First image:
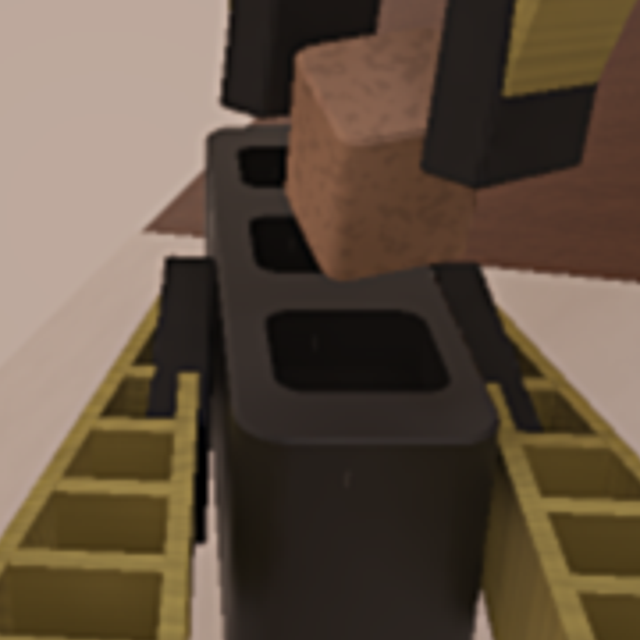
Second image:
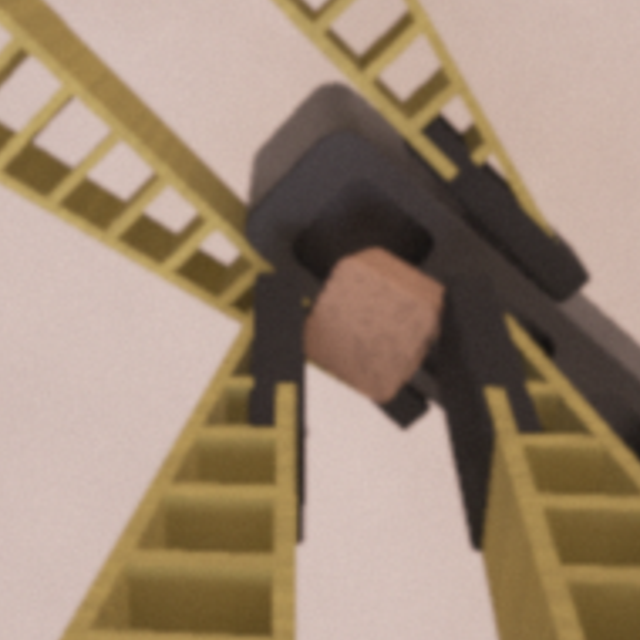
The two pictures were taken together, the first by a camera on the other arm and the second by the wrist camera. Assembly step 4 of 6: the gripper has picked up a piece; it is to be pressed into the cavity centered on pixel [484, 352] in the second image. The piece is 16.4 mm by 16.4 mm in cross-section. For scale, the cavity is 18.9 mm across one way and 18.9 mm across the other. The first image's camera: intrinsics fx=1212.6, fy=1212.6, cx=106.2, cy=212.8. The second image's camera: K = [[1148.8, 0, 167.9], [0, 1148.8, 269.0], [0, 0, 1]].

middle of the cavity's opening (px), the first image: (321, 242)
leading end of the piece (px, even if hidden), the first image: (373, 221)
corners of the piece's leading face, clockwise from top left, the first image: (286, 189), (410, 165), (465, 256), (331, 283)
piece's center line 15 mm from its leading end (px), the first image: (387, 119)
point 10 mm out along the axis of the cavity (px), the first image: (325, 172)
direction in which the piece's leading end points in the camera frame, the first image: [0.05, 0.71, 0.70]
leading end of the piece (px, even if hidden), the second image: (388, 313)
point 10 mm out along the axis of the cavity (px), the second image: (493, 378)
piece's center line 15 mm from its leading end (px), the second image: (370, 326)
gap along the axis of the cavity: 0.0123 m
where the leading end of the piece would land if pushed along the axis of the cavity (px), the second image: (383, 285)
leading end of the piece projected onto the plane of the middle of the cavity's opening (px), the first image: (366, 317)
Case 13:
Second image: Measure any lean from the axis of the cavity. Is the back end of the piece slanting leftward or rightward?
It slants leftward.
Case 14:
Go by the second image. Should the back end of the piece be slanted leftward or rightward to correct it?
It should be slanted rightward.
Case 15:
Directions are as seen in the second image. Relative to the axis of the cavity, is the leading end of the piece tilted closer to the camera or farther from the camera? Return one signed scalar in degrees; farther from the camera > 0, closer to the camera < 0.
19
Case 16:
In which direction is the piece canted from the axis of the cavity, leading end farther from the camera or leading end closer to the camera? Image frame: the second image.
farther
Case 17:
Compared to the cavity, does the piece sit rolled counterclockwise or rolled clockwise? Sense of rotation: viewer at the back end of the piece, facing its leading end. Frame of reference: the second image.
counterclockwise
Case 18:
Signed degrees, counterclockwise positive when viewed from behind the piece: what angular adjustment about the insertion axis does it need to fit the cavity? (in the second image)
-14
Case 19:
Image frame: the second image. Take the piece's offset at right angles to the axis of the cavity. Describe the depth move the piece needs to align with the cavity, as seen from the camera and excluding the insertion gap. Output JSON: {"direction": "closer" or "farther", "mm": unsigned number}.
{"direction": "farther", "mm": 17.1}
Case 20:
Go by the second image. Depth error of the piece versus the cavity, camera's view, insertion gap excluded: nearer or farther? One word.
nearer
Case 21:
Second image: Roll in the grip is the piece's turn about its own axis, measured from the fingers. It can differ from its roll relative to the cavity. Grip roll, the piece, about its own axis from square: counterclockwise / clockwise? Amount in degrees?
30° clockwise
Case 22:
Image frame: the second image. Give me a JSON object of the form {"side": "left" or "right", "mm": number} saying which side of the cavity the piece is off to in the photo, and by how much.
{"side": "left", "mm": 13.0}
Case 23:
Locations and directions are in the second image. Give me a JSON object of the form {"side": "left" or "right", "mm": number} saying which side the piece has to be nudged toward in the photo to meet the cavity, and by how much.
{"side": "right", "mm": 13.0}
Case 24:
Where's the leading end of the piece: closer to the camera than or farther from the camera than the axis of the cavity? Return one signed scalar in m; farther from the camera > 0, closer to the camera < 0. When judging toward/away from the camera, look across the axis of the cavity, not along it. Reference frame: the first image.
-0.0206
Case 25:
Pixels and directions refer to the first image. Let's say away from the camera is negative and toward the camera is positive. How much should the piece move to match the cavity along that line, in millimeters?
-20.6 mm
